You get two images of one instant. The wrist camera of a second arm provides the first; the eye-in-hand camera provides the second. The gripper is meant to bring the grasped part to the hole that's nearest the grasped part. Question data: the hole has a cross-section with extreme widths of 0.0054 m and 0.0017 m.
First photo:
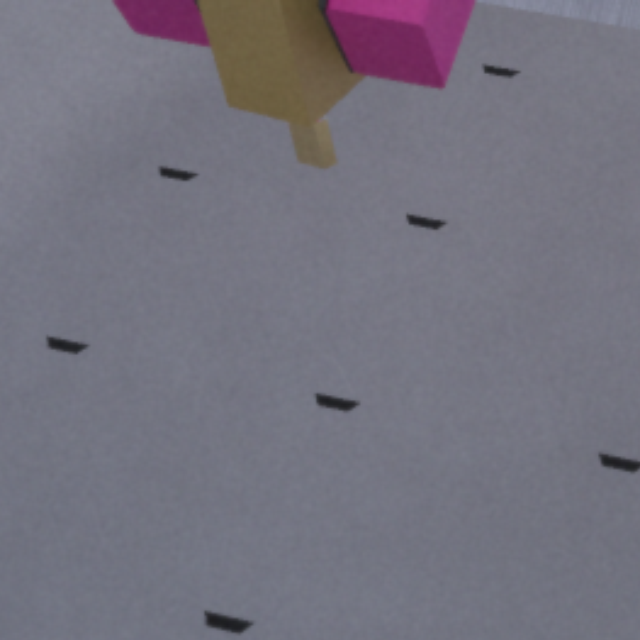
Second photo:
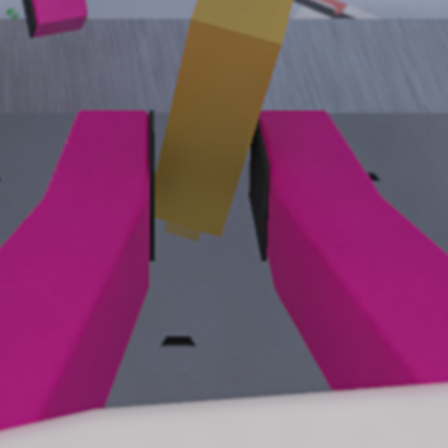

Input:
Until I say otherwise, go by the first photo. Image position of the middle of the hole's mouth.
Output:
(335, 403)
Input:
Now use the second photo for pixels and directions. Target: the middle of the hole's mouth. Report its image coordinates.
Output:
(178, 340)
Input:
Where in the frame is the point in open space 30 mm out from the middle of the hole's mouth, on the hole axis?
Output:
(182, 221)
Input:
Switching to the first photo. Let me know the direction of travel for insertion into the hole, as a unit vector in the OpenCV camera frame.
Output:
[-0.01, 0.61, 0.79]
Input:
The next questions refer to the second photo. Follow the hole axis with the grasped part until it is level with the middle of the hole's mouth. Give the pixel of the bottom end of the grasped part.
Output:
(177, 352)
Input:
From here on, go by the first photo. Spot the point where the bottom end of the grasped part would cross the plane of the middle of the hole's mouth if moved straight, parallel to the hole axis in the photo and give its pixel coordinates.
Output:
(342, 390)
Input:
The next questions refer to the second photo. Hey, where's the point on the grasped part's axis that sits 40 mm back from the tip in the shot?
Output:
(240, 17)
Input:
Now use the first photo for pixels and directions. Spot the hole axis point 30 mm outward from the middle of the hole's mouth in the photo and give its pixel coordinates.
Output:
(307, 177)
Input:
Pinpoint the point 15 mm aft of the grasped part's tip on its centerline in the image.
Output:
(278, 18)
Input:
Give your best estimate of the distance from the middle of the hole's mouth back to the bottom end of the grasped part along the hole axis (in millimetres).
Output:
30.2 mm
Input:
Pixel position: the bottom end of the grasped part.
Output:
(315, 162)
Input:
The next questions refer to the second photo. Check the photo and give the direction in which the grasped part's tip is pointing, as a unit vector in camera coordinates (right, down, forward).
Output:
[-0.13, 0.67, 0.73]
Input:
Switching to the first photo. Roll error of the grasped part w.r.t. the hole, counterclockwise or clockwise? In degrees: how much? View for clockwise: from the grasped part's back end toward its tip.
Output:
Clockwise, 15 degrees
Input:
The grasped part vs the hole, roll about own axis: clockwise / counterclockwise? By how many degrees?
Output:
Clockwise, 15 degrees
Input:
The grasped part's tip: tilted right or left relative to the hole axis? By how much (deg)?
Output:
Right, 6 degrees
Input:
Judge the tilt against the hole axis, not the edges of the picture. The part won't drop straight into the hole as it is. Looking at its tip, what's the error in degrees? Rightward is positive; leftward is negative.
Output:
+6°
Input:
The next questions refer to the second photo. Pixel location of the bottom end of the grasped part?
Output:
(182, 233)
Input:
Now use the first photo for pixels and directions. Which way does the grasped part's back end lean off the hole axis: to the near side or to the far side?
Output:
Far side
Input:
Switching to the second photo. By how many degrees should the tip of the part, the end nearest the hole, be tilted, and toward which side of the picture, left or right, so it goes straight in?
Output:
8° to the right
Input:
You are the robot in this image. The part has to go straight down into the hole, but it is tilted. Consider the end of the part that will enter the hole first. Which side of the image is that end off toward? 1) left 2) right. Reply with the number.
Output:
1
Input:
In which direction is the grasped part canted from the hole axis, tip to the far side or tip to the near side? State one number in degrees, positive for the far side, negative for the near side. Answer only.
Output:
1
